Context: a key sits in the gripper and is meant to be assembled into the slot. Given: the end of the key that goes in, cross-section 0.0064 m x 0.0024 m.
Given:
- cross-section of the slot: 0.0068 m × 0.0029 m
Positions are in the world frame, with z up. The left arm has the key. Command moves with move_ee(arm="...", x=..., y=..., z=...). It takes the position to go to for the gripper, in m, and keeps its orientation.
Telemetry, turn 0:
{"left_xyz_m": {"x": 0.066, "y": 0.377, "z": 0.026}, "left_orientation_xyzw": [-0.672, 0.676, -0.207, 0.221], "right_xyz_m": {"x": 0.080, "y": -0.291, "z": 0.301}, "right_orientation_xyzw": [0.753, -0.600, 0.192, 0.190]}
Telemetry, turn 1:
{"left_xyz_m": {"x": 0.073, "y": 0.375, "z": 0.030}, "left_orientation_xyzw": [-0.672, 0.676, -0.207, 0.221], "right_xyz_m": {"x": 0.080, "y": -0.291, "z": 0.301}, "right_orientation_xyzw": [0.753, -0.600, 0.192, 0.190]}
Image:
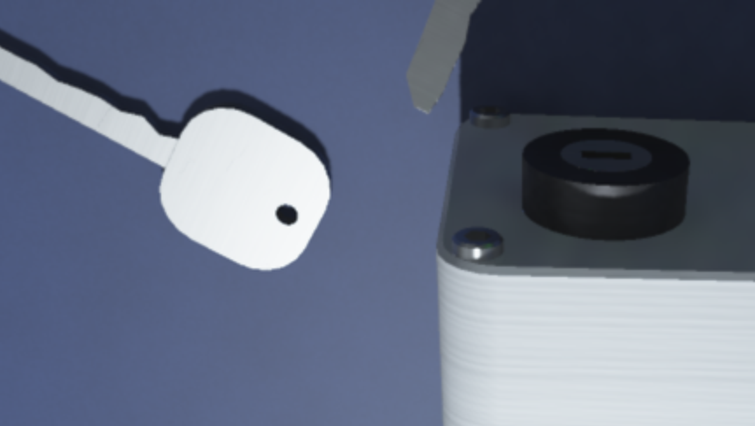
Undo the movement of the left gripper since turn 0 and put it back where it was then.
move_ee(arm="left", x=0.066, y=0.377, z=0.026)
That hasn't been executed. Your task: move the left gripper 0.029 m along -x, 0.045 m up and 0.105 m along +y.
move_ee(arm="left", x=0.044, y=0.480, z=0.075)
